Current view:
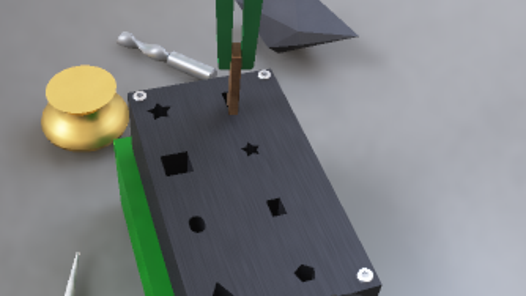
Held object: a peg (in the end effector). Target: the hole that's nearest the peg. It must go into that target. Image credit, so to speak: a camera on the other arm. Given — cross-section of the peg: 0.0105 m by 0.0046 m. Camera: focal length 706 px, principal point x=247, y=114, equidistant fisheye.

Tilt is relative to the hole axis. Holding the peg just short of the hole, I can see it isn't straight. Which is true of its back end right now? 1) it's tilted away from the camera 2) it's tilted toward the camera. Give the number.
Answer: 2

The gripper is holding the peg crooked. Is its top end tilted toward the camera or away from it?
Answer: toward

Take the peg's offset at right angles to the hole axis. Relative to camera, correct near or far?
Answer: Far

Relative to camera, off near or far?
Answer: Near

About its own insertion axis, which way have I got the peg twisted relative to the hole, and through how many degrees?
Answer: Clockwise, through 13.6 degrees.

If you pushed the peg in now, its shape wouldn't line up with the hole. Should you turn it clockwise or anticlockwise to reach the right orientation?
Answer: Turn it anticlockwise.

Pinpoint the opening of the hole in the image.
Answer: x=229, y=99

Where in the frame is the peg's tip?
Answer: x=232, y=107

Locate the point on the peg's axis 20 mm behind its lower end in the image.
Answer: x=234, y=78

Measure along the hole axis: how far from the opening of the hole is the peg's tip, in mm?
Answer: 0.5 mm

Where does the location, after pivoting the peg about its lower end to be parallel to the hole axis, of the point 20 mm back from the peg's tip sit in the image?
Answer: x=234, y=76

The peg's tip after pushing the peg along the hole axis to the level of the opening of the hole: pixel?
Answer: x=232, y=108

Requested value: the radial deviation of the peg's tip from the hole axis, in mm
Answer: 6.9 mm
